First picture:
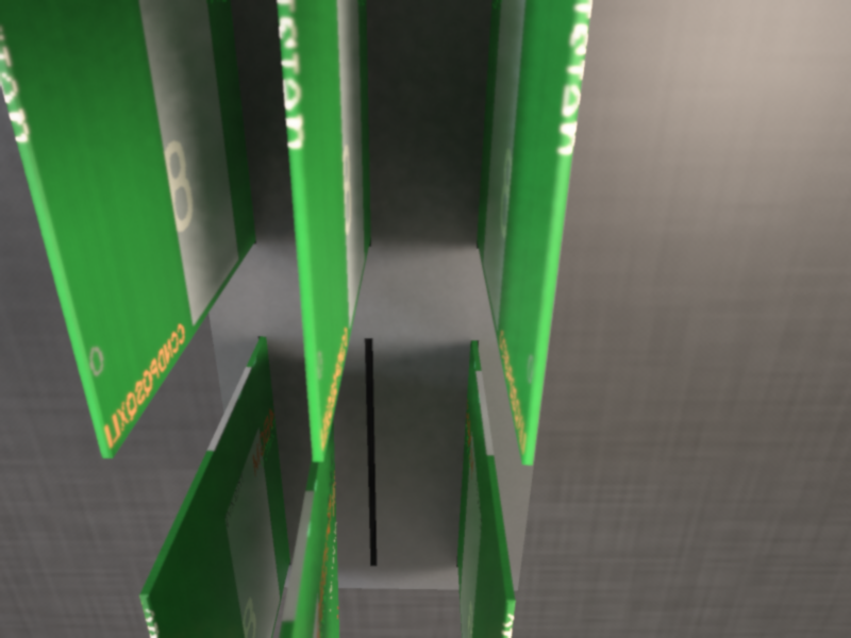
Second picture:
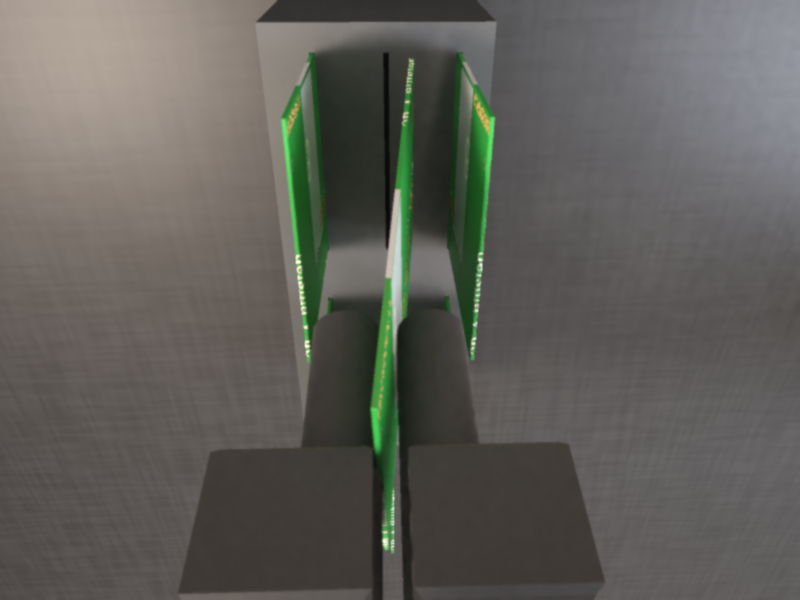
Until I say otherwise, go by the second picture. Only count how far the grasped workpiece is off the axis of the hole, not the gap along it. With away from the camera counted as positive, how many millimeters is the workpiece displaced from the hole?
-3.4 mm
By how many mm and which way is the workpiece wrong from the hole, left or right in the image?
6.2 mm right
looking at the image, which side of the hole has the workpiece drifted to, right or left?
right
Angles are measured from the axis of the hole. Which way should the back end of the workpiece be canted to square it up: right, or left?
It should be canted right.
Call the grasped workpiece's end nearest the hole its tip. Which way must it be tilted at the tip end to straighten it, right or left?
left
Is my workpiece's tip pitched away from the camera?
No.
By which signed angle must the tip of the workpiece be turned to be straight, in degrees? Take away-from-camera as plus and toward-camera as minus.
+16°
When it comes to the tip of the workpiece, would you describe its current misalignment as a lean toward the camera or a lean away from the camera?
Toward
